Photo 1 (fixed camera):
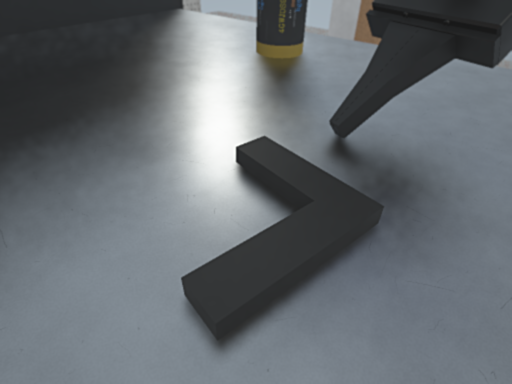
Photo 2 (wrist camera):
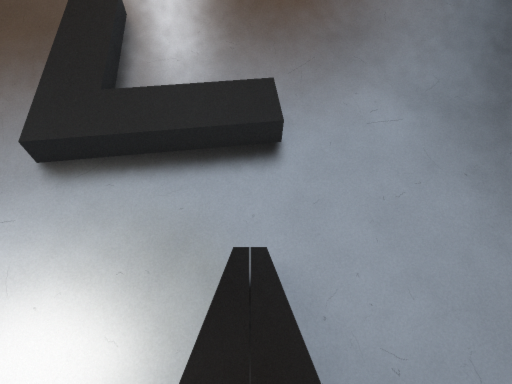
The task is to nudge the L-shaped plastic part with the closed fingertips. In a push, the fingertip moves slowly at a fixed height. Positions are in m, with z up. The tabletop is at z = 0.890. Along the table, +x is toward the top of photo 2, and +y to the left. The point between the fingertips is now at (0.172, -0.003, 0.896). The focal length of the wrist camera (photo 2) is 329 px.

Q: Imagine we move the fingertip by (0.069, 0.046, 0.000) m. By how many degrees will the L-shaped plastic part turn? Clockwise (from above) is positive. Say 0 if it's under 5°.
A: 0

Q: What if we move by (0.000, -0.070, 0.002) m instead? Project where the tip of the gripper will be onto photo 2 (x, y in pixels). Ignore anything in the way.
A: (478, 268)

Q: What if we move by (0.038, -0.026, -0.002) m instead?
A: (320, 174)

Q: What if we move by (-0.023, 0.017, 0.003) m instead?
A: (184, 352)
